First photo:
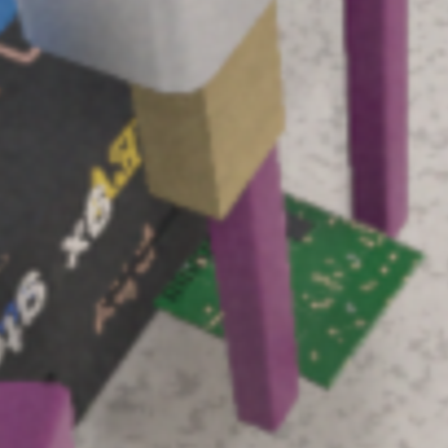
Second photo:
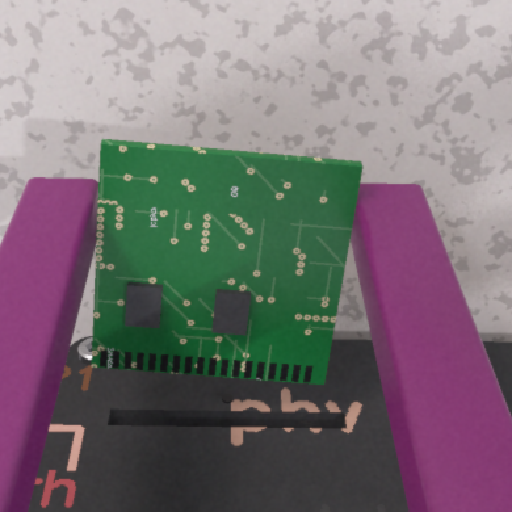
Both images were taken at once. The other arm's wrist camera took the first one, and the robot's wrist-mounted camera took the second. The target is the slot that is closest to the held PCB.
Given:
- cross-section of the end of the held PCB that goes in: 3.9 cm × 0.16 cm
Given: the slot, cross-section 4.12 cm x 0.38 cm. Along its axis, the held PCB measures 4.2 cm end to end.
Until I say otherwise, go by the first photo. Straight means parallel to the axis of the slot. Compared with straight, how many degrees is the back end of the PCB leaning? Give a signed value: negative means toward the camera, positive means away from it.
-2°

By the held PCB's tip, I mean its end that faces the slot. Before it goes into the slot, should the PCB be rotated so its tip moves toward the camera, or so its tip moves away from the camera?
It should be rotated so its tip moves toward the camera.

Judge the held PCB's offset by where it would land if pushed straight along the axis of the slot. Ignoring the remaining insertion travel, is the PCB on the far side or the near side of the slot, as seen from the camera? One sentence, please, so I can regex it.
It is on the far side.

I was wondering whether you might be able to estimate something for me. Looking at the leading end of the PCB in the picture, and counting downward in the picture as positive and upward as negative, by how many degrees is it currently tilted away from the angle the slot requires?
-4°

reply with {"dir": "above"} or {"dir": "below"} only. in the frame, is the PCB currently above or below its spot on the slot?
{"dir": "above"}
